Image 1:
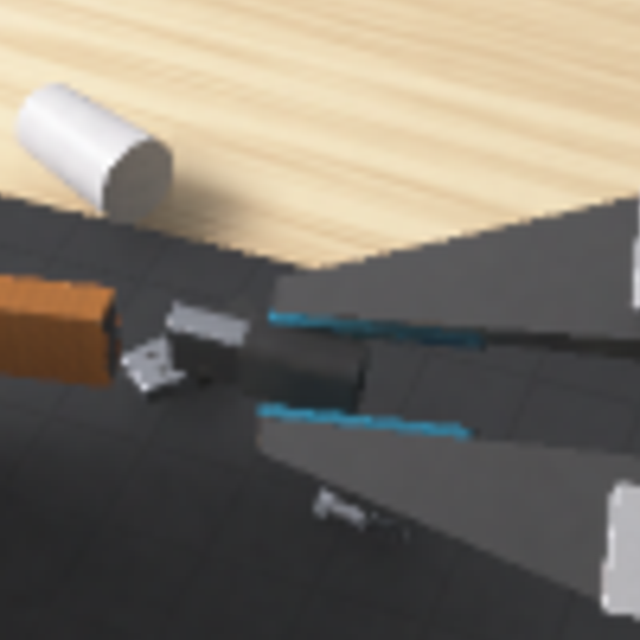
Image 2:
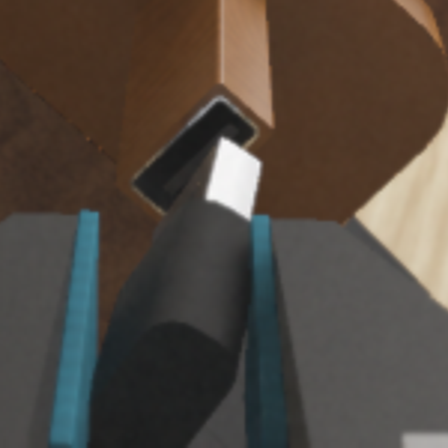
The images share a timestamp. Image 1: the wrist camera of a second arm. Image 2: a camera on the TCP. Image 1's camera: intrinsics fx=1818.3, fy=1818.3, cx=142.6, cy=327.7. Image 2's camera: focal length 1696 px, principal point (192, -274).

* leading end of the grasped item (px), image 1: (171, 336)
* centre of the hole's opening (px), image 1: (111, 338)
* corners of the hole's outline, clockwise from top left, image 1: (111, 297), (119, 356), (111, 379), (102, 320)
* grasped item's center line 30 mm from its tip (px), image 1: (360, 383)
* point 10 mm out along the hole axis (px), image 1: (173, 346)
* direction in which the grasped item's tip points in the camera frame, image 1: [-0.95, -0.23, 0.21]
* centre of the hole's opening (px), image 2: (194, 157)
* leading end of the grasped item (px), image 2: (207, 196)
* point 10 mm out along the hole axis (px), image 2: (192, 208)
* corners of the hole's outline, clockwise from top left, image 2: (130, 183), (219, 97), (258, 131), (168, 216)
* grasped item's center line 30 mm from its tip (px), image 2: (155, 404)
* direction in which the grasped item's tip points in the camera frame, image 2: [0.14, -0.26, 0.96]
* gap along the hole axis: 9.7 mm
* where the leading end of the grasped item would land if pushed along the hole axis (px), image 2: (208, 147)
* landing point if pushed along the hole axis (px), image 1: (110, 329)
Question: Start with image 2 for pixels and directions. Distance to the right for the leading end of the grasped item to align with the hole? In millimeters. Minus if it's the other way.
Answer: -1.3
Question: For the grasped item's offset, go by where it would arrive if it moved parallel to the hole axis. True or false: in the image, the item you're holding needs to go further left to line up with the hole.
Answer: True
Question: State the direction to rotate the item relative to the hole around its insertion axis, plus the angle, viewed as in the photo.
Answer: clockwise, 12°
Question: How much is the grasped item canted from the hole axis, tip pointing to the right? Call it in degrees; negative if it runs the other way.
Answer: 7
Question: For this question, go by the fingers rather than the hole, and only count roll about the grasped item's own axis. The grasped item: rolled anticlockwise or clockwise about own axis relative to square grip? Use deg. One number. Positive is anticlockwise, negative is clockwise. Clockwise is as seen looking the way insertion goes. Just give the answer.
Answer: -30
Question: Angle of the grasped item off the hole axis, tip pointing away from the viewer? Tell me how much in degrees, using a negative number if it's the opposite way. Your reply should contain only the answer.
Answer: -2
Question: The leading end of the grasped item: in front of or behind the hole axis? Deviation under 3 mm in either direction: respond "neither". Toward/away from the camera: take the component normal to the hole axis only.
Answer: neither
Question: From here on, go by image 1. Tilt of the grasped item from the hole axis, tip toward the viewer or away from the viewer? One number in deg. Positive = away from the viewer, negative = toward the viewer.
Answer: -2
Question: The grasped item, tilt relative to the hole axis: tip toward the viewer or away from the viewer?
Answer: toward
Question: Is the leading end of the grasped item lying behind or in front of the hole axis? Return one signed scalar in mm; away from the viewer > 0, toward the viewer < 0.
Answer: -1.1
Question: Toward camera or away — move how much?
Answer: 1.1 mm away from the camera.
